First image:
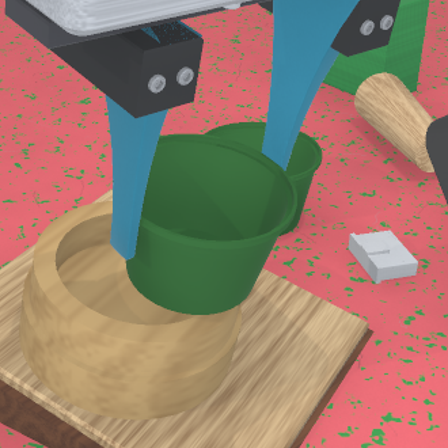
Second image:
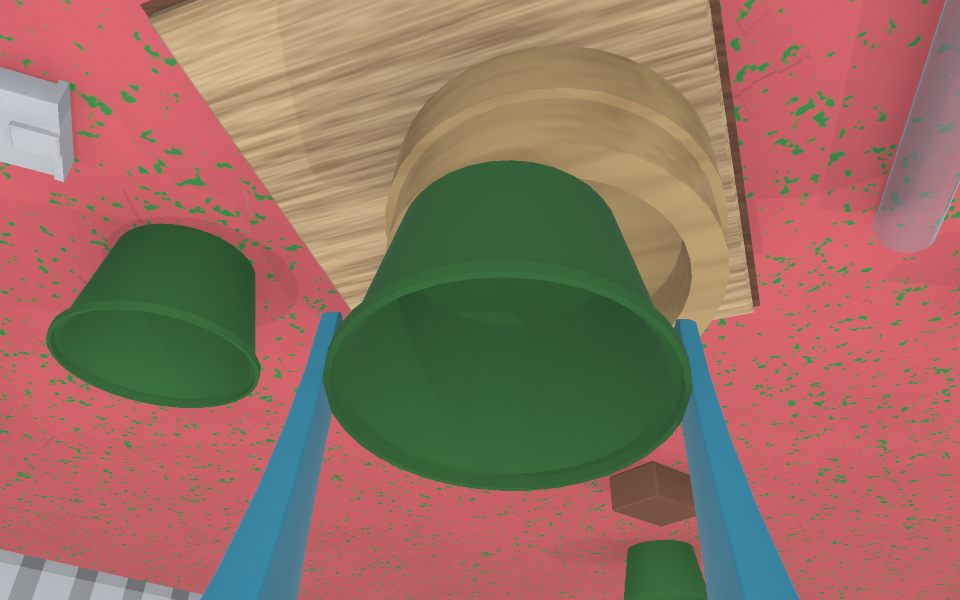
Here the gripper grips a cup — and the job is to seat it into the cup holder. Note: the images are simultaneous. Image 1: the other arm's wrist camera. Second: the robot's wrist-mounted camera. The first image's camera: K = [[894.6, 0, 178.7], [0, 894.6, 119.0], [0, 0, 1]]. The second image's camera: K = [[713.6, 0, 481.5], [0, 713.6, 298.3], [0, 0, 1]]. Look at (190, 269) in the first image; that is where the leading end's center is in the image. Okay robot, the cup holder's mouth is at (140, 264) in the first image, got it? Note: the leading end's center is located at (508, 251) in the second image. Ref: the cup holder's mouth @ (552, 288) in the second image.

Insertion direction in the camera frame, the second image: [0.07, -0.71, 0.70]
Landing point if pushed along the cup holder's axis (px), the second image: (509, 234)
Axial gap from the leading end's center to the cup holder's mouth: 4.8 mm
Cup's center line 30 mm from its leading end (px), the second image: (505, 388)
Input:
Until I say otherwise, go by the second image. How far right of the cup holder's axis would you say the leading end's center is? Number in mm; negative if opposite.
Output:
-8.4
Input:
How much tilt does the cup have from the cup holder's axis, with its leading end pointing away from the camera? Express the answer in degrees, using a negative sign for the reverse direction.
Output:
-1
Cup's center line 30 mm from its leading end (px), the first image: (204, 190)
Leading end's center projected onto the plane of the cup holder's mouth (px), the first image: (187, 281)
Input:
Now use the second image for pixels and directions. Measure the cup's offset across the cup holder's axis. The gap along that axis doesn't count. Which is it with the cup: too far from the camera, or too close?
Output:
Too close to the camera, 13.5 mm.
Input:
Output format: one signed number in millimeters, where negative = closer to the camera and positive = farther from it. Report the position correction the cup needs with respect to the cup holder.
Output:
13.5
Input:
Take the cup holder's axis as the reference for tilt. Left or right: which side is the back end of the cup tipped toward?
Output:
Right
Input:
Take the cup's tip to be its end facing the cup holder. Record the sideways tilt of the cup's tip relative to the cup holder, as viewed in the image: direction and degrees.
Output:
Left, 2°
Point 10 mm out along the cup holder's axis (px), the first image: (144, 239)
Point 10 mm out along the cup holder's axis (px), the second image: (552, 325)
